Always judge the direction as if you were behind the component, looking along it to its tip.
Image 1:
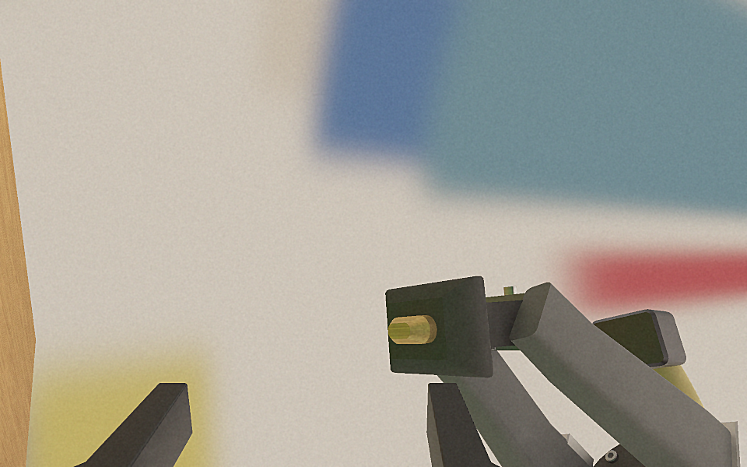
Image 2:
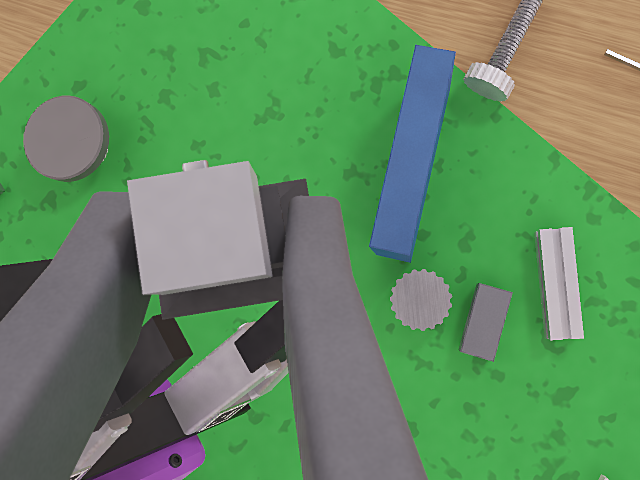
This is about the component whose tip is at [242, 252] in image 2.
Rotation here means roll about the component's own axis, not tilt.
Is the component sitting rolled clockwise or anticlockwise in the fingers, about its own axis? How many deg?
anticlockwise, 11°

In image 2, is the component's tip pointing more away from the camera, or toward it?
away

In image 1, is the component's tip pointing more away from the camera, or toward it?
toward

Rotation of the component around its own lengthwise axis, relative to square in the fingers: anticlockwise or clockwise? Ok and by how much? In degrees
anticlockwise, 11°
